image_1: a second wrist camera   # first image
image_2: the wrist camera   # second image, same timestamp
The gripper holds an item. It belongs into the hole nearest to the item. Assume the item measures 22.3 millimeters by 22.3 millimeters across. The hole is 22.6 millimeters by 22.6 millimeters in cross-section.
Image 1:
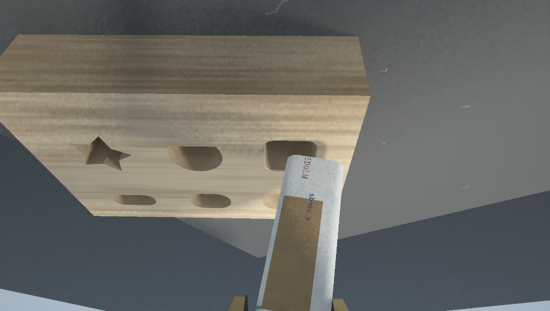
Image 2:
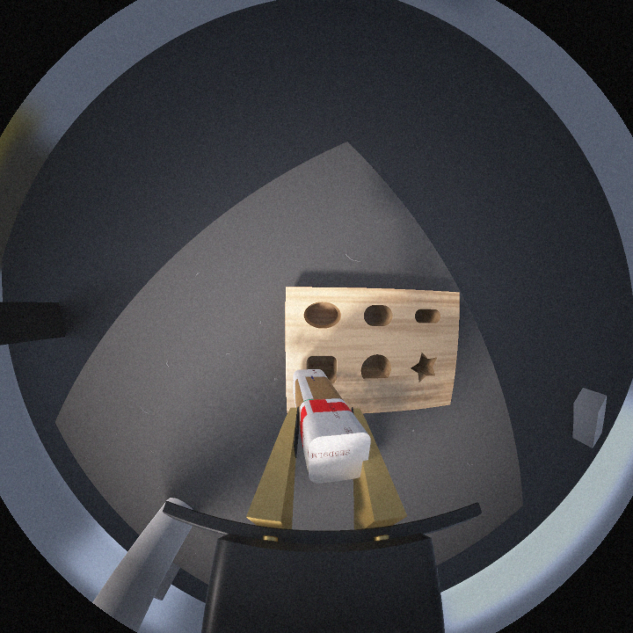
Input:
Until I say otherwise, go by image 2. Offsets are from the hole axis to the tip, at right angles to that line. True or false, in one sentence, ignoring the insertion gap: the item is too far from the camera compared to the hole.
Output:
True, it is too far from the camera.

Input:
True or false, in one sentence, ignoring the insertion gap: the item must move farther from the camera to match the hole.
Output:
False, it must not move farther from the camera.

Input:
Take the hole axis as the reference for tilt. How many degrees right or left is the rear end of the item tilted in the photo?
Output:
10° right.

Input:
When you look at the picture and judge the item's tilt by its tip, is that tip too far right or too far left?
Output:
The tip is too far left.

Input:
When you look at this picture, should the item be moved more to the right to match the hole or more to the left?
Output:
right

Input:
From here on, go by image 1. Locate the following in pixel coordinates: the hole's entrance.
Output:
[289, 157]

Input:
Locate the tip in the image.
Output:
[313, 173]

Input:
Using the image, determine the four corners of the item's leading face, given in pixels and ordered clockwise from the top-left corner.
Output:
[287, 153], [345, 162], [336, 191], [286, 183]

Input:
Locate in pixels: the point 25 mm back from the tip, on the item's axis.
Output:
[305, 229]

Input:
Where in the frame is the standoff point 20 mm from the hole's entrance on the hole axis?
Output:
[289, 196]

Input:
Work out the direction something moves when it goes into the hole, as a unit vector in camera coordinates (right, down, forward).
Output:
[0.02, -0.80, 0.60]

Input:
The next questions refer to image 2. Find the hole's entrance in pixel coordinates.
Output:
[321, 370]

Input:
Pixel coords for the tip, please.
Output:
[308, 384]

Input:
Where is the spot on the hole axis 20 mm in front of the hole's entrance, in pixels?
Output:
[322, 378]

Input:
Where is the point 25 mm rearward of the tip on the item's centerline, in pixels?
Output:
[313, 396]

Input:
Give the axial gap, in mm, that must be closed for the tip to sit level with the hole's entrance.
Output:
13.2 mm

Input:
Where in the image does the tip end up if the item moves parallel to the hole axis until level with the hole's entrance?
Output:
[309, 378]

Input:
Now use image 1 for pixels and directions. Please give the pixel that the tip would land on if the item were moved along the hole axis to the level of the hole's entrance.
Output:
[312, 148]

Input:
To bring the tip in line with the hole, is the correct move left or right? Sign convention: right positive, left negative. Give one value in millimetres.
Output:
-10.0

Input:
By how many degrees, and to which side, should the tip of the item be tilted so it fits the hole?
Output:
10° to the left

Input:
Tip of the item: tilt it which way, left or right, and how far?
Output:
10° to the left
